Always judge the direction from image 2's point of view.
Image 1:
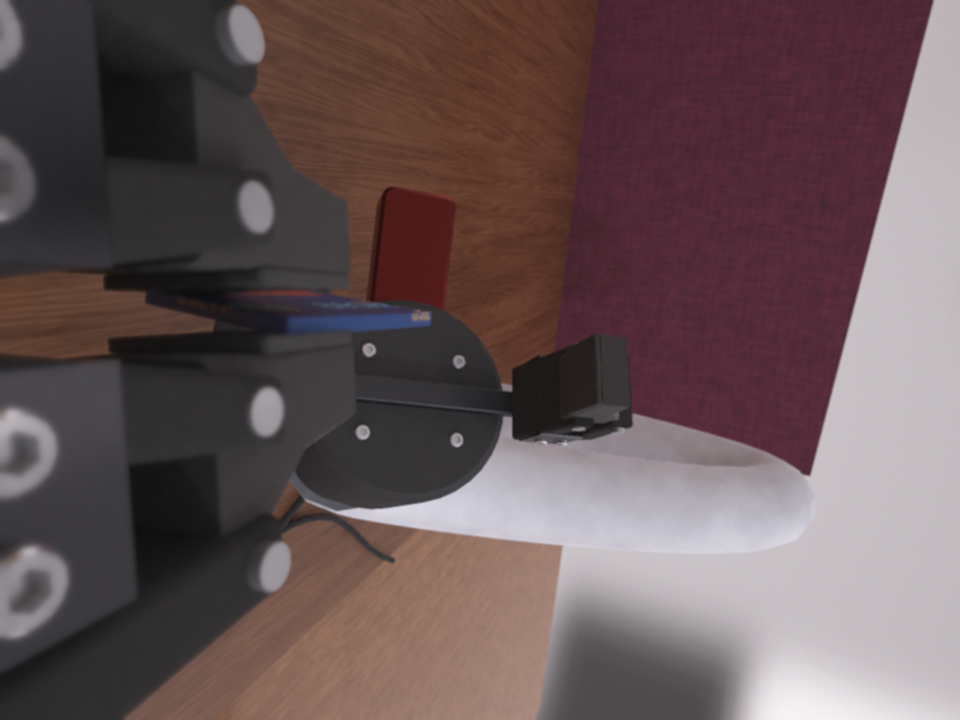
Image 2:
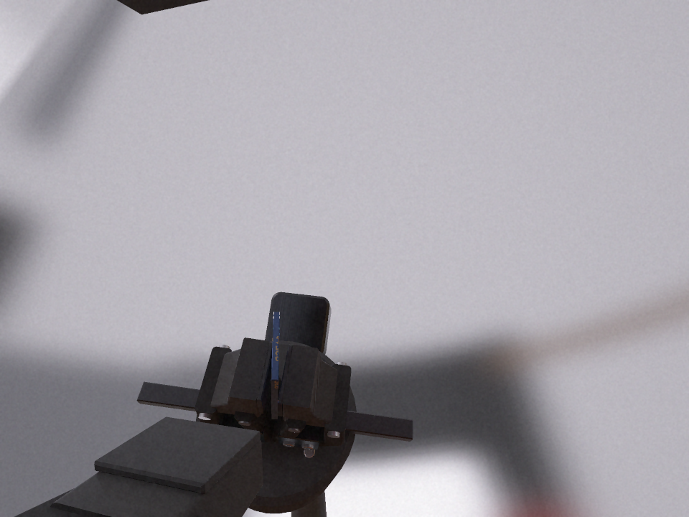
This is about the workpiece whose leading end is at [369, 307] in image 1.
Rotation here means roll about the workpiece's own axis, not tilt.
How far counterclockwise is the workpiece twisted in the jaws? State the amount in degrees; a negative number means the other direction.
+10
